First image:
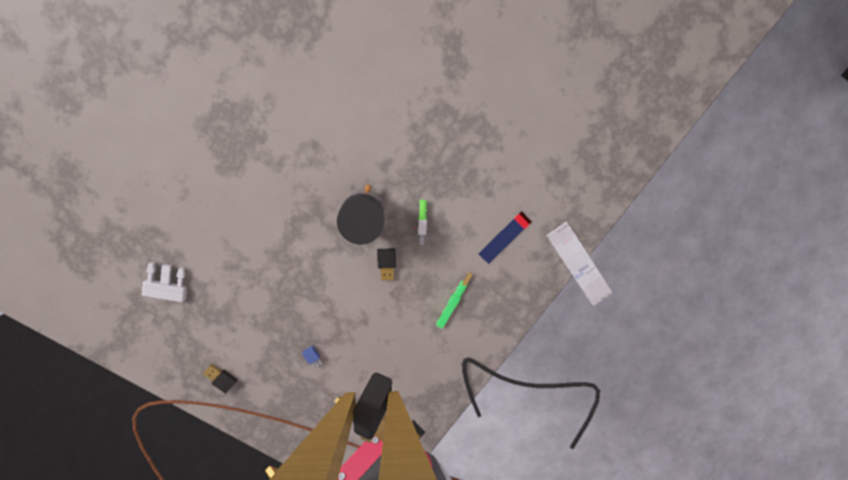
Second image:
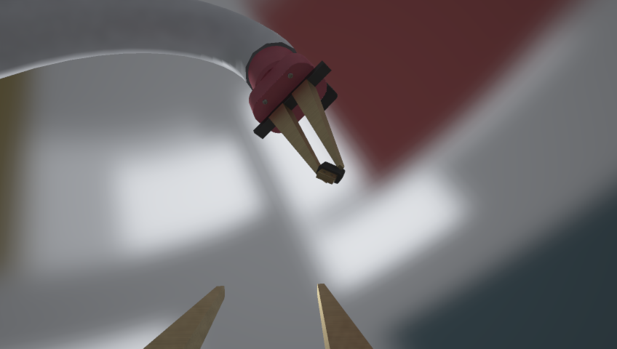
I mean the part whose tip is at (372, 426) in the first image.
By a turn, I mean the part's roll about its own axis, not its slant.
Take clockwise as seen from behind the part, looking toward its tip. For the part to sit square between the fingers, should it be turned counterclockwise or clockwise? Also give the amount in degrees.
25° counterclockwise
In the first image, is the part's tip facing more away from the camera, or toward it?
away
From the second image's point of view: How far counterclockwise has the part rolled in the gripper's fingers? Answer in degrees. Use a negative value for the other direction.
25
